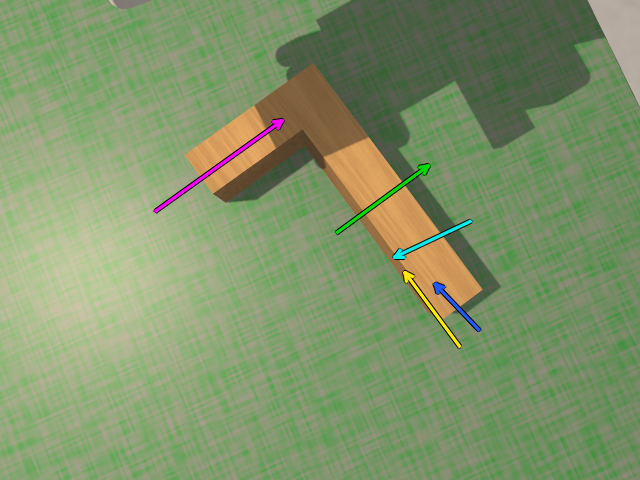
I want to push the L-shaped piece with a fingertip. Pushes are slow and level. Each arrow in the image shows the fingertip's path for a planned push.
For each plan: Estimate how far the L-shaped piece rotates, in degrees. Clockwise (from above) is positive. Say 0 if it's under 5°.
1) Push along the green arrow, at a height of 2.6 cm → -34
